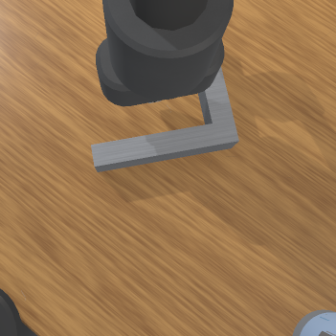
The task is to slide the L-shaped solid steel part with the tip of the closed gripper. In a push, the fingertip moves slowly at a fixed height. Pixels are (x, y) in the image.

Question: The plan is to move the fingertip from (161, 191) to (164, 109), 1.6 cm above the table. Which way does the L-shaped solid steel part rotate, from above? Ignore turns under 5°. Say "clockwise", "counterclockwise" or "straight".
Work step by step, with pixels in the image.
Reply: In the image, it goes mostly up.
The center of mass is at (183, 117).
The push's line passes left of the center of mass.
Pushing up, left of the center of mass, turns it clockwise.
Answer: clockwise
